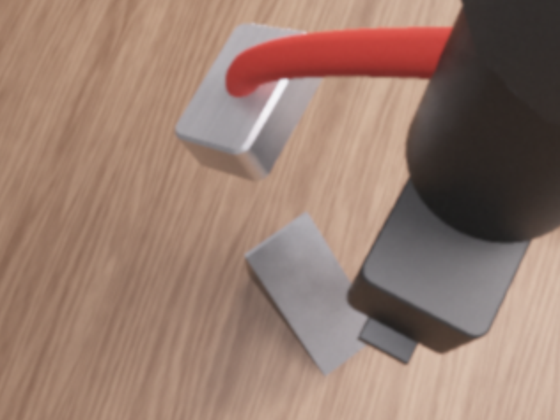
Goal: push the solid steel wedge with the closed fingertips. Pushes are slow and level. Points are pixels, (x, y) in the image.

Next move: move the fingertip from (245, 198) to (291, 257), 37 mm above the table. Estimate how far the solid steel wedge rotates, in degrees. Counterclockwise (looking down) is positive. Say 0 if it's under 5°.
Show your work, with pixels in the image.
In the image, it goes mostly down.
The center of mass is at (303, 283). Projected to the push's height, it's at (305, 274).
The push's line passes through the center of mass.
Pushing down, through the center of mass, slides it with almost no turn.
Answer: 0
